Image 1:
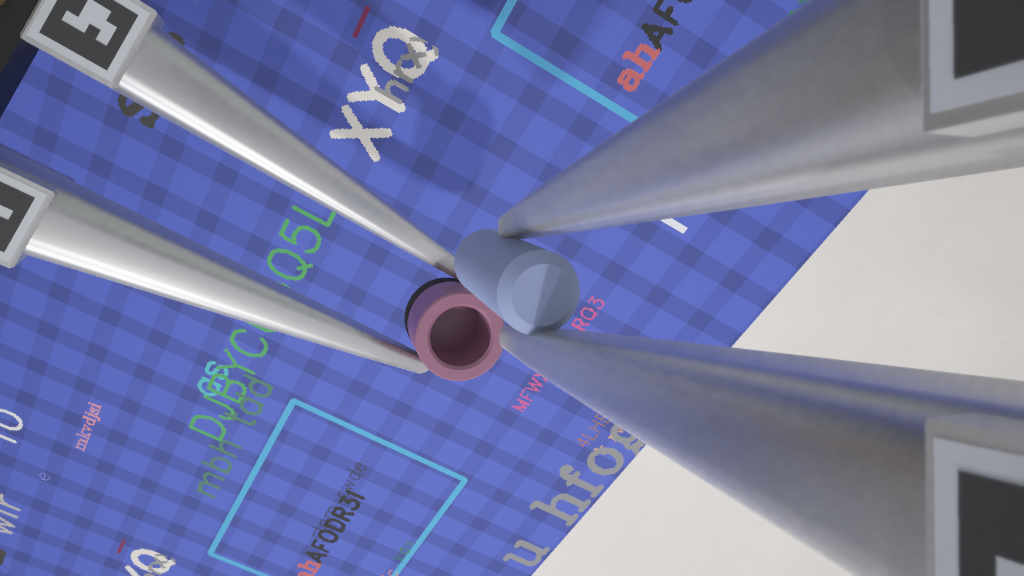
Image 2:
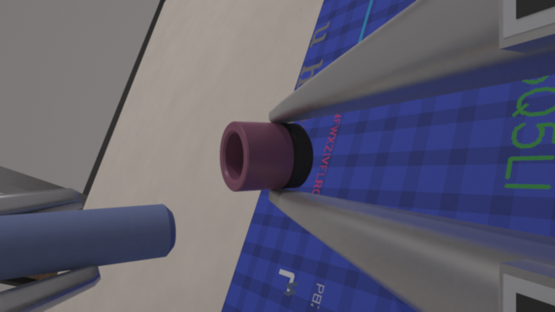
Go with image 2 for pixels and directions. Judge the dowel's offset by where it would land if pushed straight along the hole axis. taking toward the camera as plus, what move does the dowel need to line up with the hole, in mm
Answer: -8.6 mm
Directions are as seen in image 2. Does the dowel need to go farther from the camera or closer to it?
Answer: Farther from the camera, by 8.6 mm.
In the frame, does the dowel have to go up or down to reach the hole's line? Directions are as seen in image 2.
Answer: It has to go up in the frame.
